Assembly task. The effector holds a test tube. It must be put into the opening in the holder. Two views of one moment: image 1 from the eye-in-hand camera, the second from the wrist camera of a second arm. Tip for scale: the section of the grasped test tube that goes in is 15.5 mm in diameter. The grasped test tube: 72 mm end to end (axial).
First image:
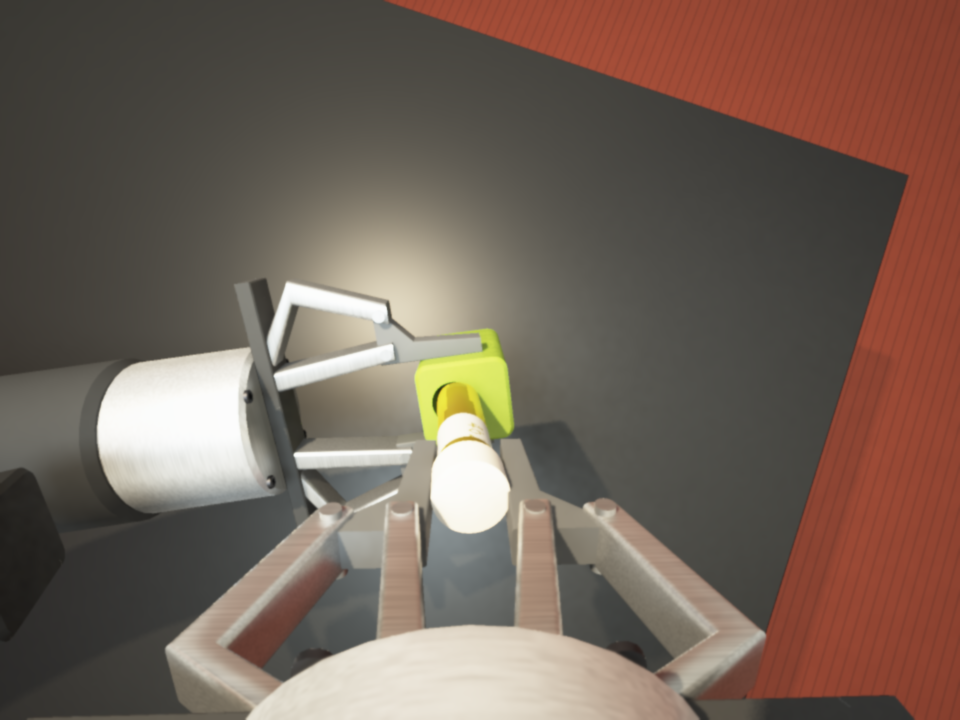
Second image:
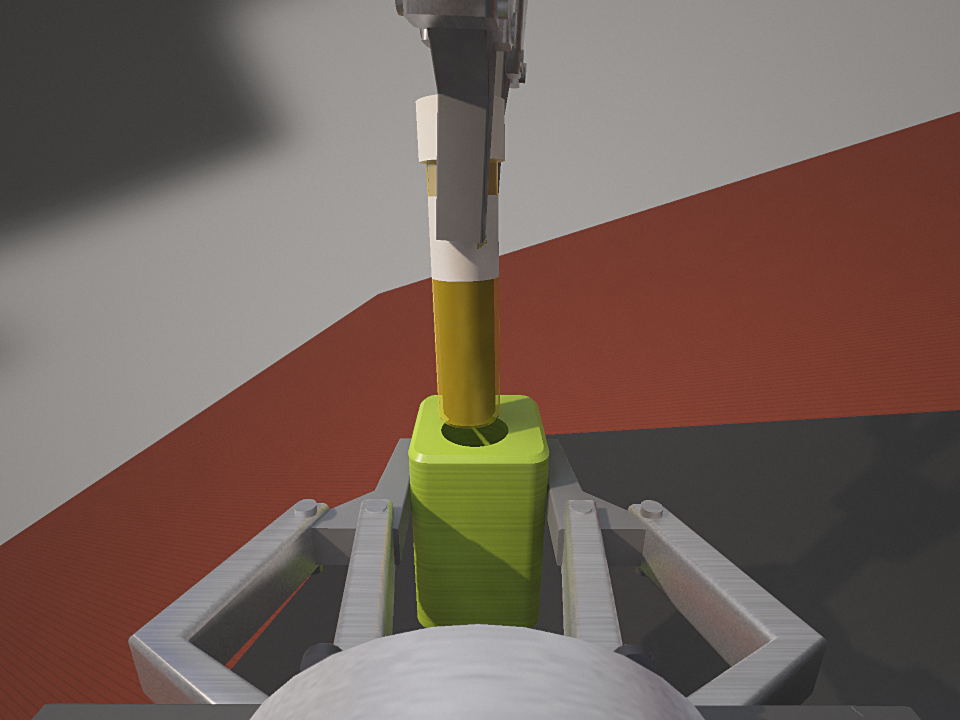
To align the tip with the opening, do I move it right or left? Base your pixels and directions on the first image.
left

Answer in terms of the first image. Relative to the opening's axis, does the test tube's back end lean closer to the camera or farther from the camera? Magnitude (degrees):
closer, 2.1°

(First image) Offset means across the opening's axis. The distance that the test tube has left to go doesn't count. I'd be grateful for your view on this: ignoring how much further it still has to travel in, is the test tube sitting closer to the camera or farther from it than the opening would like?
closer

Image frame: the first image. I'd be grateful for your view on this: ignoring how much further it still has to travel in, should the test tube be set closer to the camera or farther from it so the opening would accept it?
farther

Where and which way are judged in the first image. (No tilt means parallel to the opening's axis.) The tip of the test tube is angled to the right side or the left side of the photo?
It is angled to the left side.
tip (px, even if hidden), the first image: [458, 401]
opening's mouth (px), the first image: [454, 402]
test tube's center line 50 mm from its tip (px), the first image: [465, 457]
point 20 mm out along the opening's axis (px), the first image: [452, 423]
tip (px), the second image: [469, 416]
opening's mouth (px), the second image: [474, 429]
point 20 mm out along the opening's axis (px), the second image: [474, 355]
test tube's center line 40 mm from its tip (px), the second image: [464, 256]
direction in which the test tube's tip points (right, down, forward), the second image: [0.02, 0.95, 0.30]
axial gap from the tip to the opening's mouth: 2.6 mm
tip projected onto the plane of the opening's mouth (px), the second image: [469, 425]
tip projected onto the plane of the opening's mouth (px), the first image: [458, 398]

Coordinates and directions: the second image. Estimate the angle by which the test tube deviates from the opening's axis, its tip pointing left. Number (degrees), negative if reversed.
-1.4
